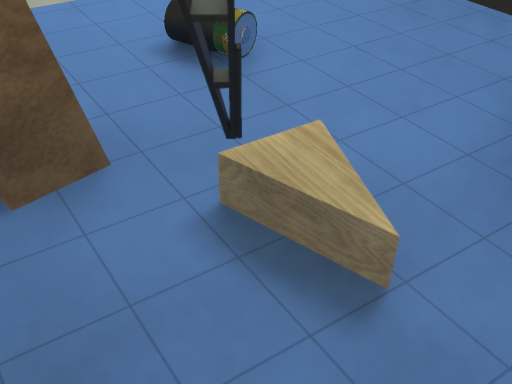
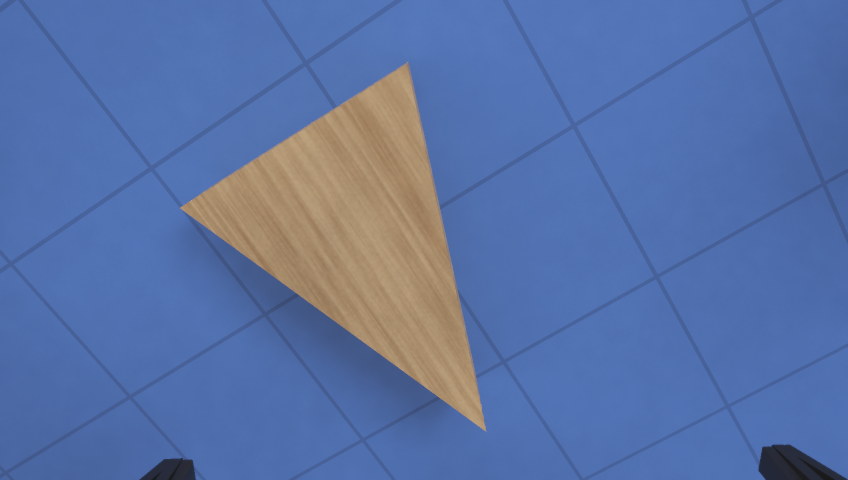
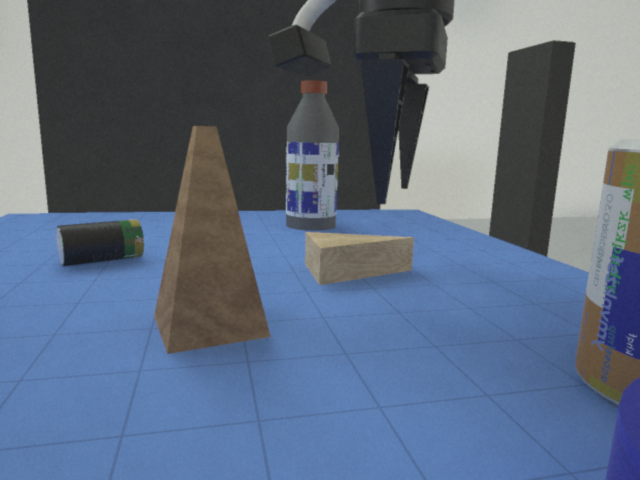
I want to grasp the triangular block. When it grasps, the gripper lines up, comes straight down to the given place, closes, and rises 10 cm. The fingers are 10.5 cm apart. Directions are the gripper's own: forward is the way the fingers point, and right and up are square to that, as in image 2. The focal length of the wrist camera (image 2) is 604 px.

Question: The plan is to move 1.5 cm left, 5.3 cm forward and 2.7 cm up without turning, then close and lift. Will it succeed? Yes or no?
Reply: Yes

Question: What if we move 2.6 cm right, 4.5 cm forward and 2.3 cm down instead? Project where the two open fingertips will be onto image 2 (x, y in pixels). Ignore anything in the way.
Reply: (362, 430) and (752, 421)
